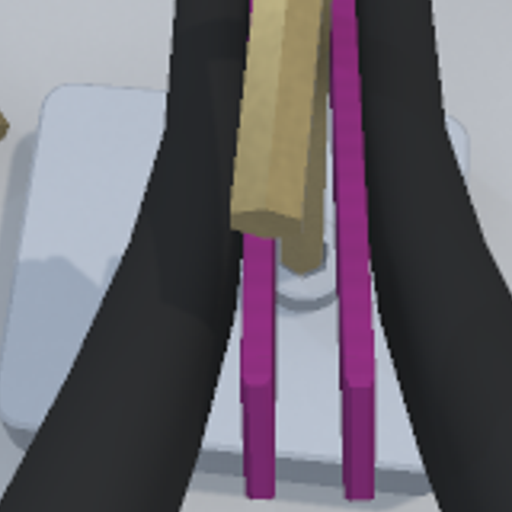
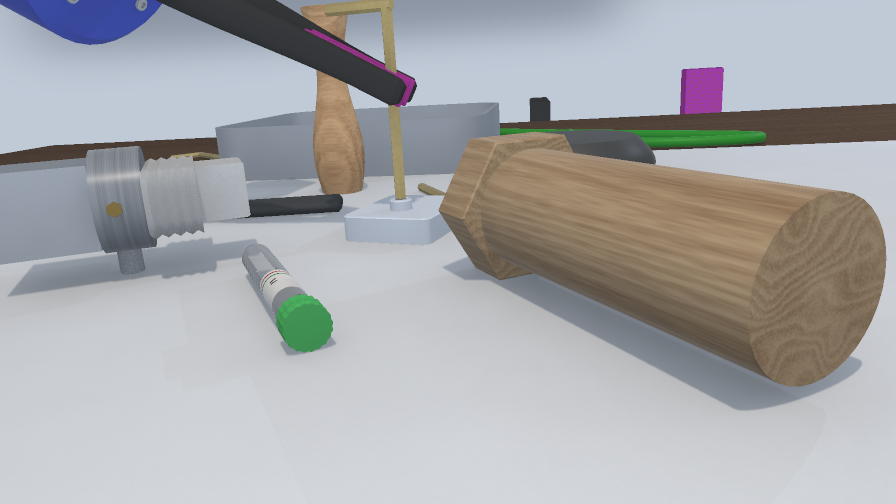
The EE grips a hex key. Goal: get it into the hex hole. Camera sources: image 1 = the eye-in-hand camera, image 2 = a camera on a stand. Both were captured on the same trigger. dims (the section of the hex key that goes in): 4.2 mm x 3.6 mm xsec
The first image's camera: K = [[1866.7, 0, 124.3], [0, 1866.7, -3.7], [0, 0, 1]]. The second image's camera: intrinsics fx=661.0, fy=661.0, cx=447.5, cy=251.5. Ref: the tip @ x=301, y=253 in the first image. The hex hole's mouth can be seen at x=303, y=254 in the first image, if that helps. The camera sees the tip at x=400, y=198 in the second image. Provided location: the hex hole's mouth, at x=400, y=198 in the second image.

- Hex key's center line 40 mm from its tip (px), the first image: x=303, y=46
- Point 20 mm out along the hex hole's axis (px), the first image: x=304, y=164
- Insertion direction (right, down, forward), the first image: [0.08, 0.47, 0.88]
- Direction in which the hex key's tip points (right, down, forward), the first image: [0.08, 0.47, 0.88]
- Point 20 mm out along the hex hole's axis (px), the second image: x=396, y=142
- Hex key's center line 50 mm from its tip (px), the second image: x=389, y=52
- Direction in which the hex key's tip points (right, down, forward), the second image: [0.06, 0.96, 0.27]
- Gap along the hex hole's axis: 0.2 mm
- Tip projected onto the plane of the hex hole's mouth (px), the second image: x=400, y=198
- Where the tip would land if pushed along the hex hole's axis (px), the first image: x=301, y=254
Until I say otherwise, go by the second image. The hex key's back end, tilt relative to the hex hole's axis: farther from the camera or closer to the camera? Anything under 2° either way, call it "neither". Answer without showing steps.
neither
